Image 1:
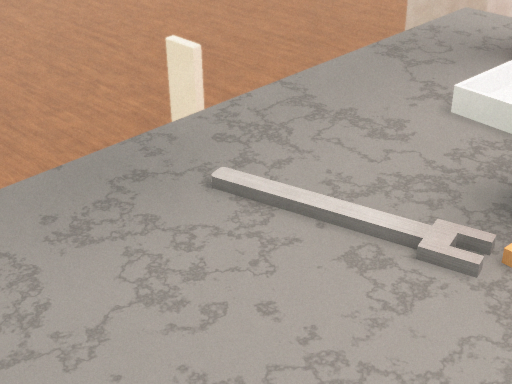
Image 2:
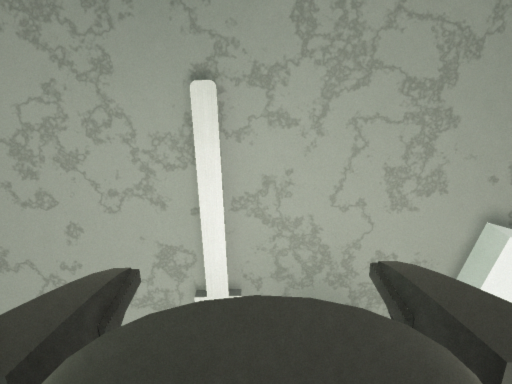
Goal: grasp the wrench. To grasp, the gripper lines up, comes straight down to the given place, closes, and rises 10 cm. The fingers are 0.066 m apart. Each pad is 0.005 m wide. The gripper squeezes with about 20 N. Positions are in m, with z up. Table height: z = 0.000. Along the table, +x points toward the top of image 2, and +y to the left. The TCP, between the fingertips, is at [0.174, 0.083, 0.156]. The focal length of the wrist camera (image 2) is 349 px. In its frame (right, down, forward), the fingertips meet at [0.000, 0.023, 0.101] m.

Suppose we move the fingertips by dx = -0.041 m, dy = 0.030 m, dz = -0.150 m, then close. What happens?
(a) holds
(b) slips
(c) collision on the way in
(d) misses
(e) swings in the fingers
a
